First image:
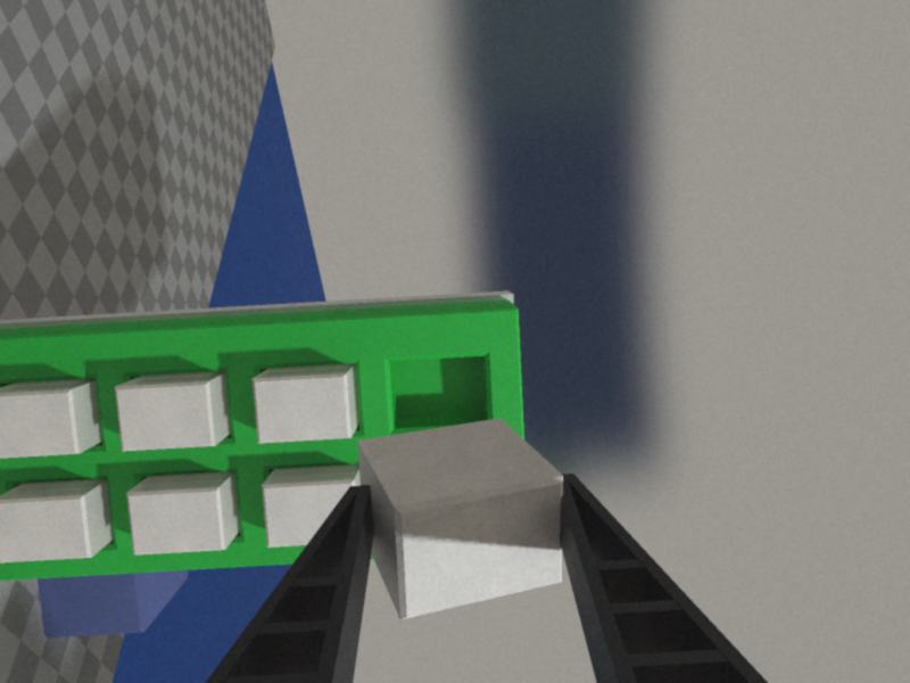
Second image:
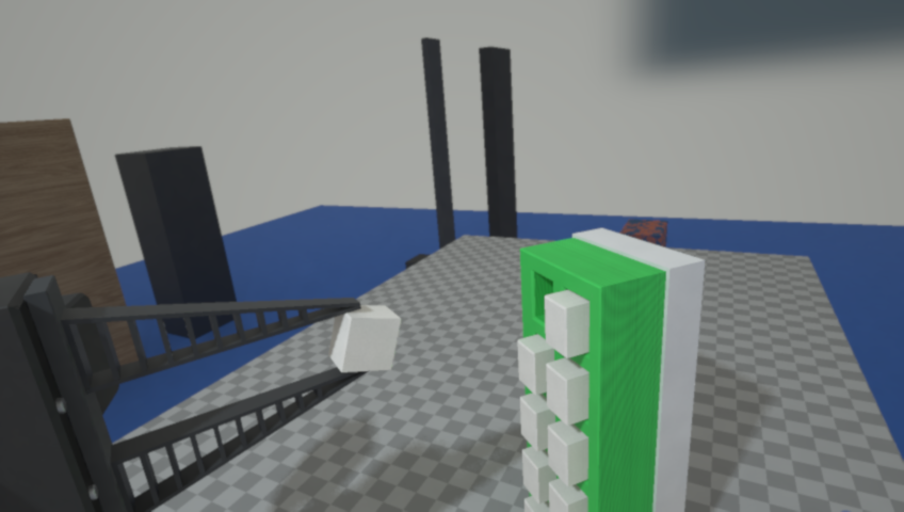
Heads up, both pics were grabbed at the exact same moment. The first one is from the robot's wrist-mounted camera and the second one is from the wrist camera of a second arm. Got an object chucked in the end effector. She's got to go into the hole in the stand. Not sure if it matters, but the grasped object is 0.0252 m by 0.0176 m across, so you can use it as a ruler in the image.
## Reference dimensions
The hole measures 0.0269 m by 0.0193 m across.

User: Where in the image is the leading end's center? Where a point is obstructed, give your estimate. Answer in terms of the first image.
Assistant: (431,474)
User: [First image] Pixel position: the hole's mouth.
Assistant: (439,393)
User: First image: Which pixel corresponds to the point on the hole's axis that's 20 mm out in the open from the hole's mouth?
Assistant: (438,407)
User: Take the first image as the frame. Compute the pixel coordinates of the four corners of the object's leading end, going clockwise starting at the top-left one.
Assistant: (361,442), (494,421), (495,504), (367,529)
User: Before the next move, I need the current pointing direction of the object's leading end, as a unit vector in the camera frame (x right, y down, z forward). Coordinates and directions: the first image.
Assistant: [-0.32, -0.25, 0.91]
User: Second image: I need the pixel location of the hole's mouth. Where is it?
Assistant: (542,300)
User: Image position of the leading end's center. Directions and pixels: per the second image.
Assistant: (389,337)
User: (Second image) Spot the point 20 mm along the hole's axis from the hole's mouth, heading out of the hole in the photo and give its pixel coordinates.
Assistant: (508,309)
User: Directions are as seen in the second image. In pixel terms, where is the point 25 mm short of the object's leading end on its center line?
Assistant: (339,337)
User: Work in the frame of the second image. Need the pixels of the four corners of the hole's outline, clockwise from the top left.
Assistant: (531,271), (551,282), (552,330), (533,317)
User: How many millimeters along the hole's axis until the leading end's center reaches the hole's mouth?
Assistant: 83.2 mm
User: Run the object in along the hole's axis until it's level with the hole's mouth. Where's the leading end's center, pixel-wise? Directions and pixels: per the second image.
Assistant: (540,300)
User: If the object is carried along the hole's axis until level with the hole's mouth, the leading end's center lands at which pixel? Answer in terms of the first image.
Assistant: (438,388)
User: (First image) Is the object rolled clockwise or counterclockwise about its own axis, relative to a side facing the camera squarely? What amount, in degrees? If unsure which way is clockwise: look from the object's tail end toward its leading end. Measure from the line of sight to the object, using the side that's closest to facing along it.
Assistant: clockwise, 30°
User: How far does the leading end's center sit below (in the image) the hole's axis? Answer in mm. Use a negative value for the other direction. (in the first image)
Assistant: -1.4
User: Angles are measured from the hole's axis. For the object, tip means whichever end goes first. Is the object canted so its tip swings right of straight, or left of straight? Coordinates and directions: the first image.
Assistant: Left
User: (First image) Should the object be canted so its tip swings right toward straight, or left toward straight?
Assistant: Right
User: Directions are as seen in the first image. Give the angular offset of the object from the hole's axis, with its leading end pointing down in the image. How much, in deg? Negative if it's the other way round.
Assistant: -8
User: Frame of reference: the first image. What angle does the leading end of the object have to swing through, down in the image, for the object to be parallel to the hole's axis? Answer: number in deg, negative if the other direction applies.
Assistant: 8
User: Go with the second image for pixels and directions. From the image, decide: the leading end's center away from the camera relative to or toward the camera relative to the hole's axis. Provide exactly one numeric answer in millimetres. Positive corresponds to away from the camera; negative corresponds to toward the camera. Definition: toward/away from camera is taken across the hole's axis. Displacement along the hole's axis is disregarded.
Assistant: 1.3
